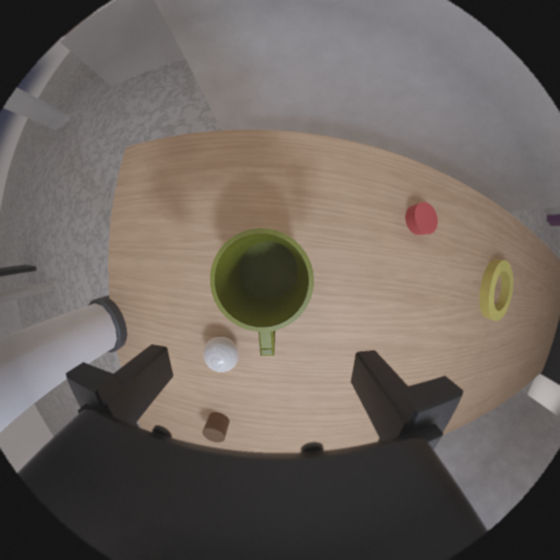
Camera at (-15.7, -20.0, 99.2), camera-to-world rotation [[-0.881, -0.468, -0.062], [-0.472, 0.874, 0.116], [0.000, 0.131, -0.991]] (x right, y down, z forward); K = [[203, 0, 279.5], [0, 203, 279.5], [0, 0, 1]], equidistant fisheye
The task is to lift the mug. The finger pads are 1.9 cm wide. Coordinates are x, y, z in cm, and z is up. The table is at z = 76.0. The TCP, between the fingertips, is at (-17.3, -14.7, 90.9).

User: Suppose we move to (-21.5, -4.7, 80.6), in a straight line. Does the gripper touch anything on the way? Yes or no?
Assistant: No

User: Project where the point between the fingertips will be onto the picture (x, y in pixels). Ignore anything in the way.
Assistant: (261, 398)

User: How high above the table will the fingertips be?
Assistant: 4.6 cm
